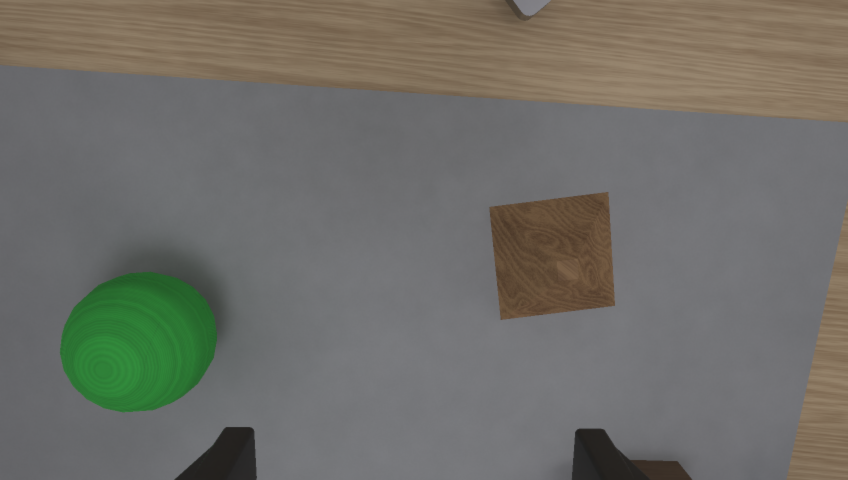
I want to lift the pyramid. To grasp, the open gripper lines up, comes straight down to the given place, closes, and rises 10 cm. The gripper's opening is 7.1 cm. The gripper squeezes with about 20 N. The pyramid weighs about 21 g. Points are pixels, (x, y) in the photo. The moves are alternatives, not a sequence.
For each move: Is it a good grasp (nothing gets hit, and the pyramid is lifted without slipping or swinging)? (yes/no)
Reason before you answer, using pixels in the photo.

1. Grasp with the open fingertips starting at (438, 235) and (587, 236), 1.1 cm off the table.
Way in: a finger hits the pyramid at (590, 250).
Answer: no

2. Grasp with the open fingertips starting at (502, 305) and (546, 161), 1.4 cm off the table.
Way in: clear.
The fingers overlap it by 0.3 cm from their tips.
They meet a corner or a slope.
That's too steep for friction to hold.
Answer: no
